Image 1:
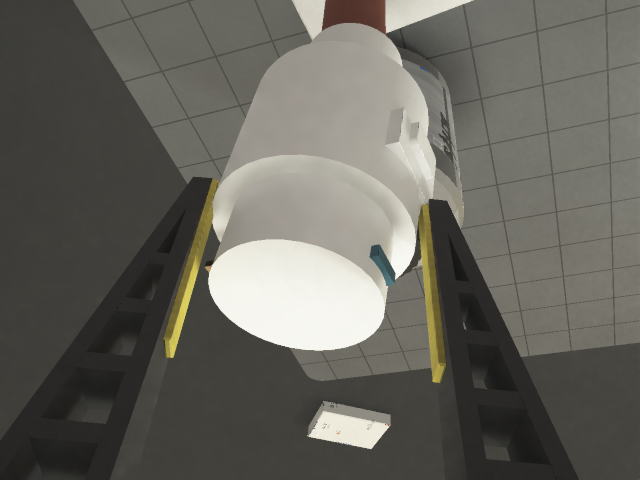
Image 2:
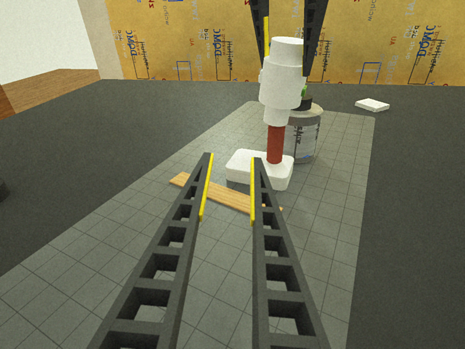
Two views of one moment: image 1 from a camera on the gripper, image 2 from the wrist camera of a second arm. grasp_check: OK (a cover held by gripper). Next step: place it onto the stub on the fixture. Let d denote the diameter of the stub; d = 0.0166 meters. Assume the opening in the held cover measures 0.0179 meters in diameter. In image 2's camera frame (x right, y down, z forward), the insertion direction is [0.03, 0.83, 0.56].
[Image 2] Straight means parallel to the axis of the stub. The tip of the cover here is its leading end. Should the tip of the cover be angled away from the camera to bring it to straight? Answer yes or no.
no
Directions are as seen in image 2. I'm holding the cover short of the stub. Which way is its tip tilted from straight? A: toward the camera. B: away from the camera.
B
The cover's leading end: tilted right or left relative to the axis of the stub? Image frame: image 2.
left
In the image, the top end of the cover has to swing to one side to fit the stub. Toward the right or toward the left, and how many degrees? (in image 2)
Toward the left, 6°
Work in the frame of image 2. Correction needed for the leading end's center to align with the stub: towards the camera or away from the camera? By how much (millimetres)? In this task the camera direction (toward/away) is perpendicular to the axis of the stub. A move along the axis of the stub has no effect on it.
away, 1.4 mm
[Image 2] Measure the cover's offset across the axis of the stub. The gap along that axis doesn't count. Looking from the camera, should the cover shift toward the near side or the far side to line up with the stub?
Far side
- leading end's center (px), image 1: [353, 67]
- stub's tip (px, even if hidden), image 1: [351, 67]
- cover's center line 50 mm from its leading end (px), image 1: [316, 217]
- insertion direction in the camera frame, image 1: [0.06, -0.73, 0.69]
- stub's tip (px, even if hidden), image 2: [276, 123]
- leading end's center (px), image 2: [275, 121]
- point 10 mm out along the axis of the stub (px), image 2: [277, 113]
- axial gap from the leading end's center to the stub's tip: 3.1 mm
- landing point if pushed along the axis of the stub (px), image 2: [275, 124]
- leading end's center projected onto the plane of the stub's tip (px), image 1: [353, 60]
